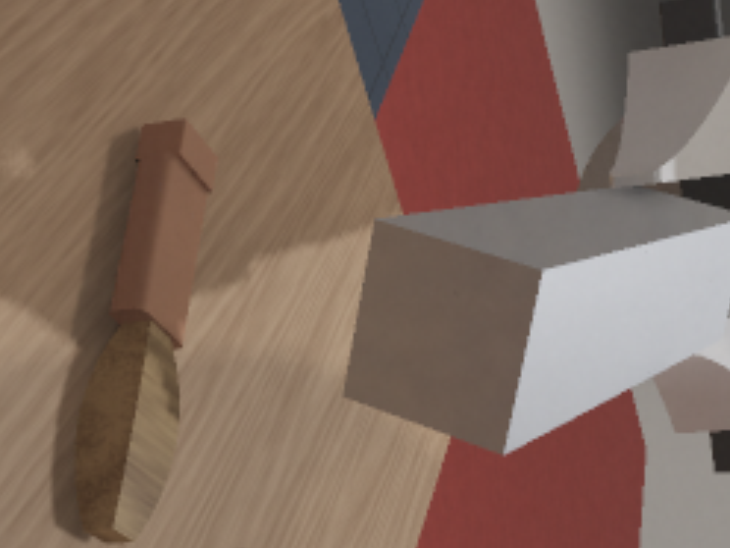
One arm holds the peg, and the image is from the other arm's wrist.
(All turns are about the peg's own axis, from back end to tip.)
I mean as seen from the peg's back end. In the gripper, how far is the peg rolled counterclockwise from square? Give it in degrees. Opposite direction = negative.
+21
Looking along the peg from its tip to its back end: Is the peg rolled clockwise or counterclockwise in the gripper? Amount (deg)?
Clockwise, 21°
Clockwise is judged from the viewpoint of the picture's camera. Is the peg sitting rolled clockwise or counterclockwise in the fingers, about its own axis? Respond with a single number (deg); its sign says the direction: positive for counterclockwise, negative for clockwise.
-21
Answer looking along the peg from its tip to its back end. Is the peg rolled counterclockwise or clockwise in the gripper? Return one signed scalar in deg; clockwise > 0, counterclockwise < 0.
+21
